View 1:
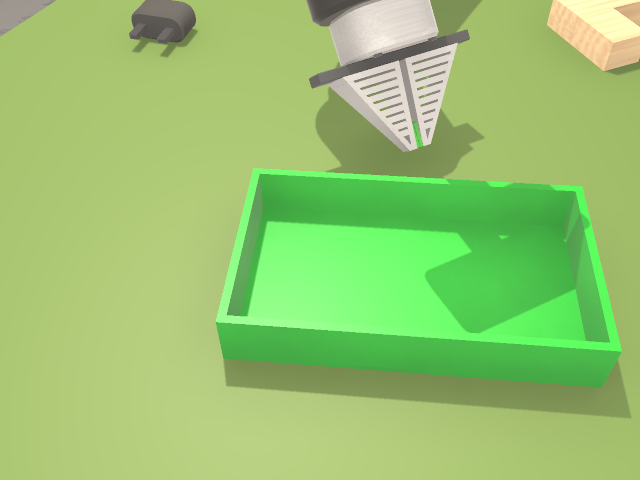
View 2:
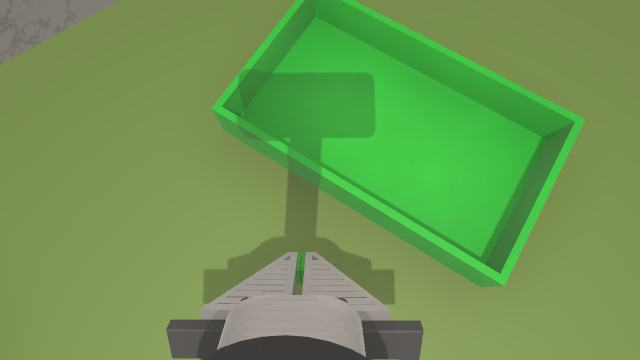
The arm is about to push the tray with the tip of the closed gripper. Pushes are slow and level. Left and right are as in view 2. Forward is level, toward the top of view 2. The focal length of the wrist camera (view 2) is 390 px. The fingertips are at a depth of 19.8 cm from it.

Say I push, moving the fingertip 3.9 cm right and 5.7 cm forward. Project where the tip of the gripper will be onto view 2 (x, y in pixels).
(373, 153)

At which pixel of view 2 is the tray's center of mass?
(390, 129)

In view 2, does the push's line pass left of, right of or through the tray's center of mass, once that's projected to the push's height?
Through it

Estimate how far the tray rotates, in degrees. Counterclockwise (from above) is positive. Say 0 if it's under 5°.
0
